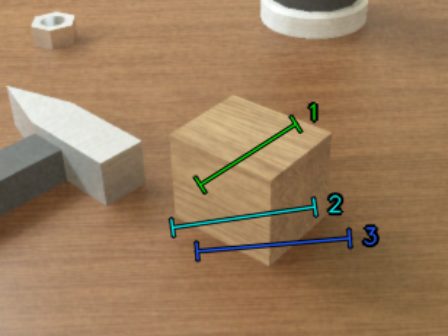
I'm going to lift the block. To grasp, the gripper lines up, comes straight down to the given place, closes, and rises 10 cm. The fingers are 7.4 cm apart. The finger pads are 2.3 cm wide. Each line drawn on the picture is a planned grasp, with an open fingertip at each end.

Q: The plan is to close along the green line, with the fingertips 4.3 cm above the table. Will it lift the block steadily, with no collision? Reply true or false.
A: true
